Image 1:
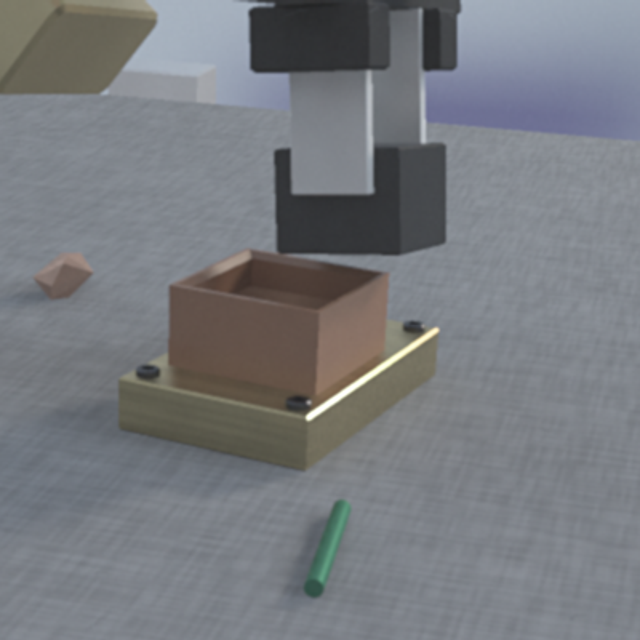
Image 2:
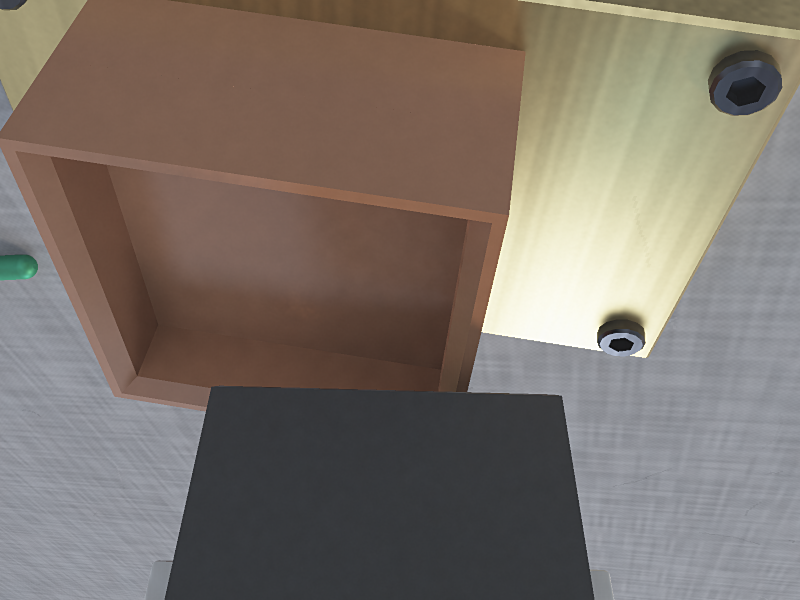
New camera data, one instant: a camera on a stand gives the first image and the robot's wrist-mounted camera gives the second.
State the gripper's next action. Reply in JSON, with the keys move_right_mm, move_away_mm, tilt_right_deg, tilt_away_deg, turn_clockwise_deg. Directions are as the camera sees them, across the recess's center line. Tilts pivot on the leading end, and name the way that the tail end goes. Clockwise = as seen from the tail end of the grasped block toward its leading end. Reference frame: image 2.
{"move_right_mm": -16.1, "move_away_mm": -14.9, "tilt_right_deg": -7, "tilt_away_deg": 9, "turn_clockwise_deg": 2}
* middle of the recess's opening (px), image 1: (281, 278)
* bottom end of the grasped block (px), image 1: (363, 249)
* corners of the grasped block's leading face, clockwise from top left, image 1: (279, 254), (330, 243), (443, 244), (399, 255)
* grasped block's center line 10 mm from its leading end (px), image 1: (362, 211)
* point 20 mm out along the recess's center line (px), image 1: (284, 204)
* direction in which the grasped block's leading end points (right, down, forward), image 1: [0.02, 0.98, 0.21]
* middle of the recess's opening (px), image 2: (269, 325)
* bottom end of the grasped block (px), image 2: (384, 480)
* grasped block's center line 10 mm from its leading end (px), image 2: (382, 562)
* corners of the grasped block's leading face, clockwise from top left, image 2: (220, 385), (553, 394), (511, 553), (253, 547)
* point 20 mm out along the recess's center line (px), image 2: (213, 506)
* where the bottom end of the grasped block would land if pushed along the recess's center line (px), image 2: (395, 423)
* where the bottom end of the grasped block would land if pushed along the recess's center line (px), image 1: (361, 276)
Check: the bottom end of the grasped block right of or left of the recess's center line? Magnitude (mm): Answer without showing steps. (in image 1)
right, 21.2 mm
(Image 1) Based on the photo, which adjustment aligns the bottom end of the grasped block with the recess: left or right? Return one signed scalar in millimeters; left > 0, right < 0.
+21.2
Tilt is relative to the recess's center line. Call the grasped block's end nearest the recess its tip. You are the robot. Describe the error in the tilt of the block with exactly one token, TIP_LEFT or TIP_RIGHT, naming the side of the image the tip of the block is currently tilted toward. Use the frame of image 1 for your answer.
TIP_RIGHT
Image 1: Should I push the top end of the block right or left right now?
Right
